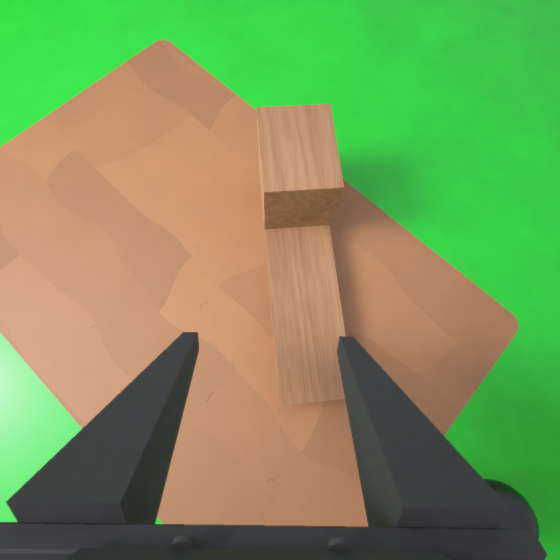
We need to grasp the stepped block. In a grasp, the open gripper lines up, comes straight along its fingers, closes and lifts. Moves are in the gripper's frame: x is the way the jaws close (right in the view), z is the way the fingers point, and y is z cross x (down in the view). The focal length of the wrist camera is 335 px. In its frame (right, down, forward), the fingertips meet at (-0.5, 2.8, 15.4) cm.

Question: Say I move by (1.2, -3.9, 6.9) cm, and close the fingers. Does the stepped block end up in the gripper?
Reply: No.
